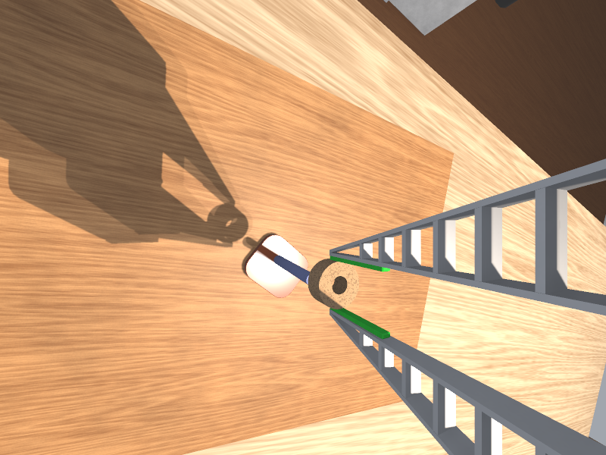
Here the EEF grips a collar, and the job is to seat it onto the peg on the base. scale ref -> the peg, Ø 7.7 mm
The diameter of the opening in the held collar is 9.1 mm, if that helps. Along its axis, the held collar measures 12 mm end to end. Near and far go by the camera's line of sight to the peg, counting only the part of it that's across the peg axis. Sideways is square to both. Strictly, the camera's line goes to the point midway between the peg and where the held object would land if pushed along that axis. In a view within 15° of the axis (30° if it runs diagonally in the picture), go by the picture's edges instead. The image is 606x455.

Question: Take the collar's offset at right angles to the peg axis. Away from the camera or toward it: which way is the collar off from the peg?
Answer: toward
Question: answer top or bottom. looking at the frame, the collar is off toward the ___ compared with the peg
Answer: top
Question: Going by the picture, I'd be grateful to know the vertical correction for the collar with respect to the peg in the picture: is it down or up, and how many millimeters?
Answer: Down, 4.1 mm
